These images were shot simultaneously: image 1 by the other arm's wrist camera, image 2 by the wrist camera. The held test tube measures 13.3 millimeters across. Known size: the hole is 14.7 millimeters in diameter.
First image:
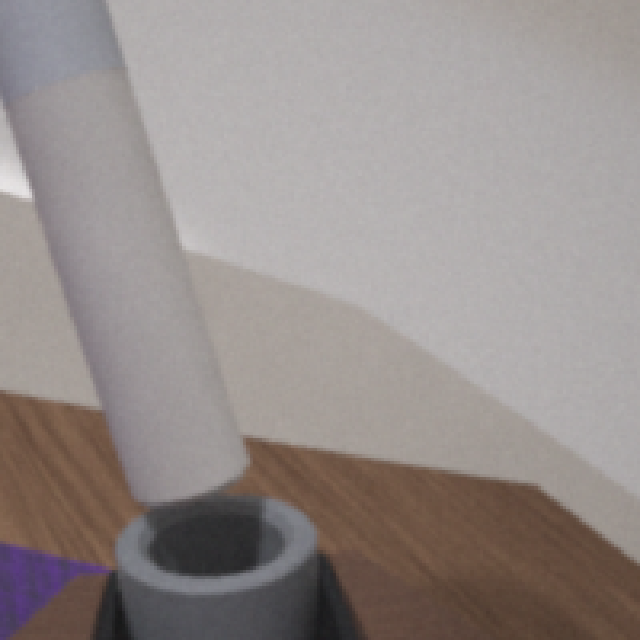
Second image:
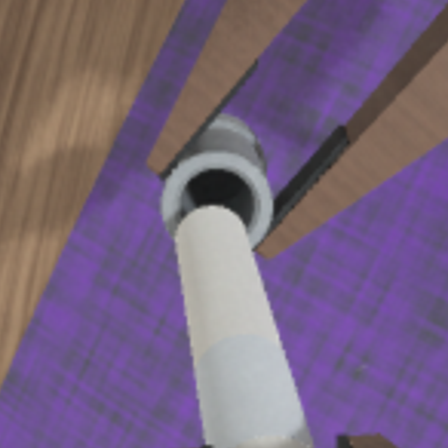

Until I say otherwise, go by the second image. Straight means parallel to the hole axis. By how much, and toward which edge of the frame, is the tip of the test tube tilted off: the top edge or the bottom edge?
13° toward the top edge
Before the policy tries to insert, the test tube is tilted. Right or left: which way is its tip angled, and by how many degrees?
Left, 6 degrees
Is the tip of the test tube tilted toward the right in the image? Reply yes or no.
no
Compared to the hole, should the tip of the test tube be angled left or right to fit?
Right.
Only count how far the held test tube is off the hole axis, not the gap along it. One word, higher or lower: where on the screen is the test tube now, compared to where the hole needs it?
lower
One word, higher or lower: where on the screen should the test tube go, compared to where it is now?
higher
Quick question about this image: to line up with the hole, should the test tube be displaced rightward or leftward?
It should be displaced rightward.
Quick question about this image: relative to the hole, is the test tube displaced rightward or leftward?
It's displaced leftward.
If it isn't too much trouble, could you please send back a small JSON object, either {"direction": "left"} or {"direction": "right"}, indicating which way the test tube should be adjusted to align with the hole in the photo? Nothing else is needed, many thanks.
{"direction": "right"}
